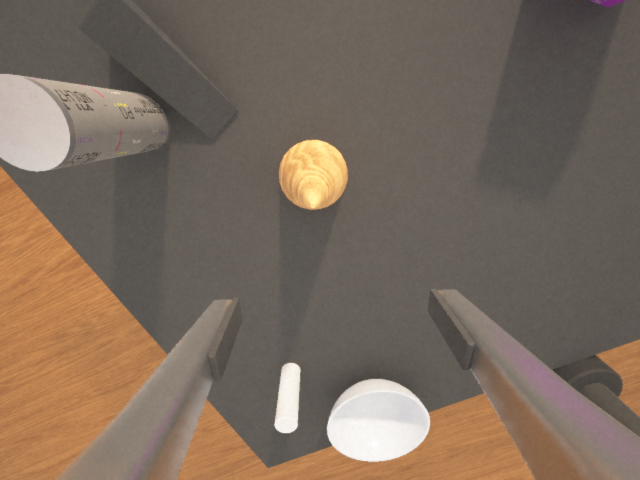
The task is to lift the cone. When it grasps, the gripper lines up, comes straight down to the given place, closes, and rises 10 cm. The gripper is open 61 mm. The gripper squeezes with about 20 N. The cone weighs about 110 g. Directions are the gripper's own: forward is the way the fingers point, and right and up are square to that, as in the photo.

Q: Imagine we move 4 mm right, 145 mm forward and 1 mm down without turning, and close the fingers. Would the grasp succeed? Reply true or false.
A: true

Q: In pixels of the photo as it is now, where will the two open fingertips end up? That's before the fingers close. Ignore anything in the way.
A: [288, 199] and [367, 195]

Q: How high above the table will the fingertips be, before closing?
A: 96 mm

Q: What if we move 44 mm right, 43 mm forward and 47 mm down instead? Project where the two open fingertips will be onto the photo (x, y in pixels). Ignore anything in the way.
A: [356, 332] and [473, 327]

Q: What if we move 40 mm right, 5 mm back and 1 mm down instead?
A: [367, 313] and [563, 304]
